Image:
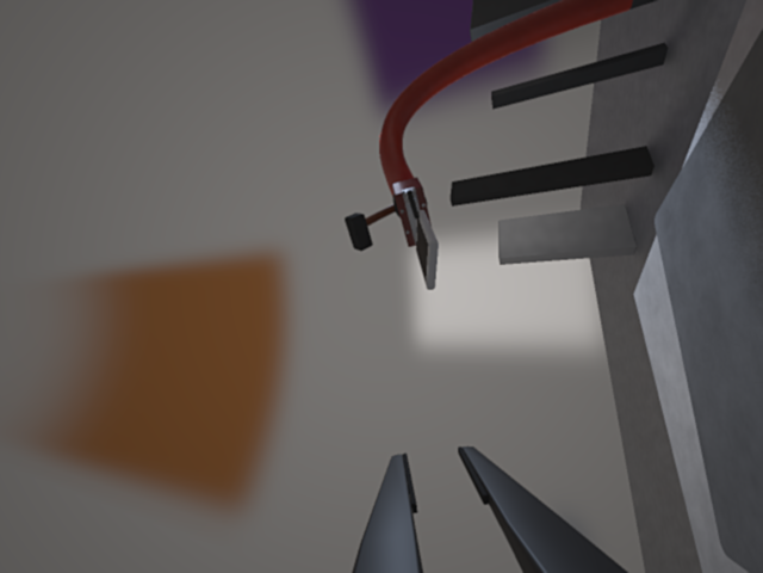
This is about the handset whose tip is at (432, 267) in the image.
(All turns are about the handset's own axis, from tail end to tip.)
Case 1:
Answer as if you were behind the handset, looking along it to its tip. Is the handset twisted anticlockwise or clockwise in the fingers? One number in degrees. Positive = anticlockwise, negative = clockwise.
15
